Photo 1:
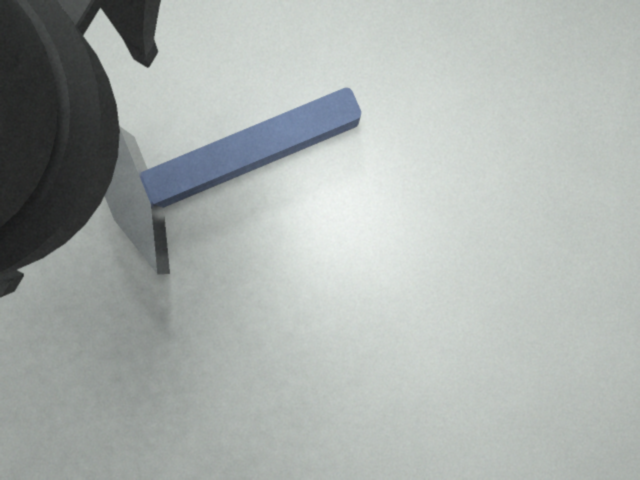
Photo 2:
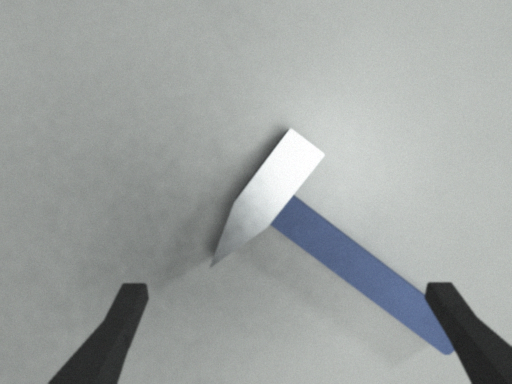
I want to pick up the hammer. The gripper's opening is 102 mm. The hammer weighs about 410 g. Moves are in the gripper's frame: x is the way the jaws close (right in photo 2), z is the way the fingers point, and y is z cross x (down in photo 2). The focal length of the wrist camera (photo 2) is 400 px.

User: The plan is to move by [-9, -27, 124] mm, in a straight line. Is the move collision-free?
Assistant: Yes
